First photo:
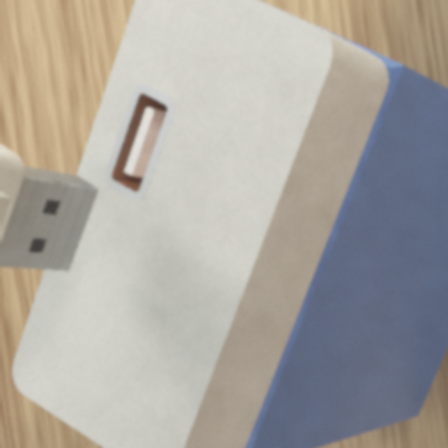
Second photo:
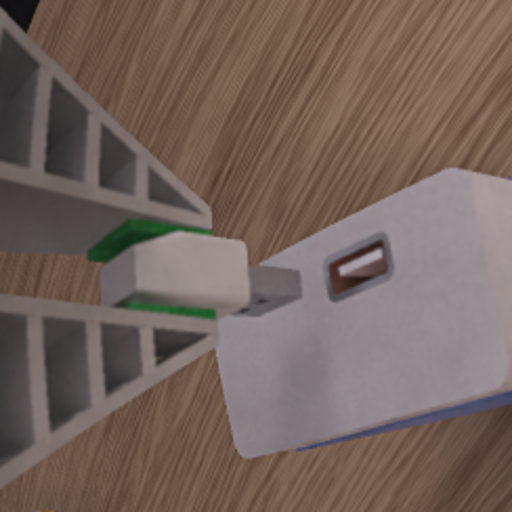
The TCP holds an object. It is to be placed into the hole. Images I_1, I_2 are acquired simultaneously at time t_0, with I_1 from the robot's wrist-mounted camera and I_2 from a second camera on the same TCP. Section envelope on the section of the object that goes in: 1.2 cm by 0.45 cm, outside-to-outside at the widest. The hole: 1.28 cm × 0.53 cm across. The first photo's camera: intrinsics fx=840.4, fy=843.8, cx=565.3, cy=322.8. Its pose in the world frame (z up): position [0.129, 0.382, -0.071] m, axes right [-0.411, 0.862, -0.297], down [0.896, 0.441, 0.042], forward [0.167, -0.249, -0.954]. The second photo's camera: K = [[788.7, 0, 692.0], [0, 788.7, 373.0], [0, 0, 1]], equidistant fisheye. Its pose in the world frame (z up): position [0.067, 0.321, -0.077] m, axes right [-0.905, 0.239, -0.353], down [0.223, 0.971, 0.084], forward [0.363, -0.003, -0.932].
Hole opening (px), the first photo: x=139, y=142
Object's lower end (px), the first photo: x=74, y=223
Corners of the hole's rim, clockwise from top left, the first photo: x=140, y=91, x=169, y=106, x=138, y=193, x=110, y=178
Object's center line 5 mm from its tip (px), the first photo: x=38, y=219
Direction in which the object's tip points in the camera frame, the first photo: [0.37, 0.00, 0.93]
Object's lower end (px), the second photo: x=278, y=294
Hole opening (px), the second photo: x=357, y=267
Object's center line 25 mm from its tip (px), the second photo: x=143, y=281
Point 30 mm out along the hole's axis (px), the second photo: x=197, y=264
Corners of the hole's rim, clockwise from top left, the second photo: x=327, y=264, x=382, y=238, x=389, y=272, x=333, y=296
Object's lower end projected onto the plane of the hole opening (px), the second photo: x=307, y=293
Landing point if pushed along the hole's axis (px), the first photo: x=113, y=226

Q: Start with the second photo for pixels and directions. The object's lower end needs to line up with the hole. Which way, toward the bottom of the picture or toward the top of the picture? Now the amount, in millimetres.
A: Up, 4.1 mm

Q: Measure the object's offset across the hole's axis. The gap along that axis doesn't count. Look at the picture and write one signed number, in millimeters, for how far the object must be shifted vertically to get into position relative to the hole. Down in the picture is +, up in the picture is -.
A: -4.1 mm

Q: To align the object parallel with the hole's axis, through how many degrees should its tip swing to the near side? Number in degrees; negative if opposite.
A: -1.2

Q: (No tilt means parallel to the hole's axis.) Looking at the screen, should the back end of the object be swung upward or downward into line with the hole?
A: downward

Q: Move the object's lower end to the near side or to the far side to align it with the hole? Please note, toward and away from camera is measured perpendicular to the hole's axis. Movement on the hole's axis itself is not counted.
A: Near side

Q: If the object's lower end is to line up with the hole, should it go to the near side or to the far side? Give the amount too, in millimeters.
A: Near side, 11.6 mm

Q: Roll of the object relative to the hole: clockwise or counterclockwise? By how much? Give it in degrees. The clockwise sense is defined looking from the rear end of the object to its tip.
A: Clockwise, 1.4°
